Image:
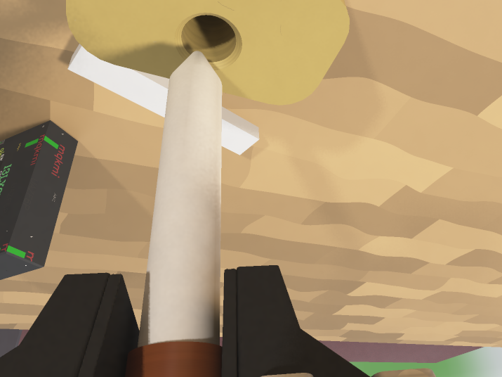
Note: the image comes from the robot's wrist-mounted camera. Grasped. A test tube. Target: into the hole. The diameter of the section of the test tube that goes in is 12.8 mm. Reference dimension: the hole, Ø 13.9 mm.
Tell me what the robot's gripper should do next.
Shift the test tube 2.6 mm to the right and 4.1 mm nearer to the camera. Then guide it straight in.
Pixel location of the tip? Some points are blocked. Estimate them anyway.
(197, 56)
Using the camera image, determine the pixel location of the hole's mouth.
(208, 43)
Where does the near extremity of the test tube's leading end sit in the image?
(197, 51)
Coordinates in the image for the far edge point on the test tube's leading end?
(197, 61)
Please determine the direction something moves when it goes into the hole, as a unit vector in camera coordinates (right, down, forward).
[-0.08, -0.83, 0.56]
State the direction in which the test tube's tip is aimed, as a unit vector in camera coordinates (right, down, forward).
[-0.08, -0.83, 0.56]
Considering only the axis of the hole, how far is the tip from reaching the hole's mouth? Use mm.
0.1 mm
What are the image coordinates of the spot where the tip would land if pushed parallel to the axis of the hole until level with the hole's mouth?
(197, 55)
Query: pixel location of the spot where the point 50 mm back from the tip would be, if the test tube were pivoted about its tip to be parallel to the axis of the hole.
(187, 222)
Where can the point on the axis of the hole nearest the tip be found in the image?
(208, 43)
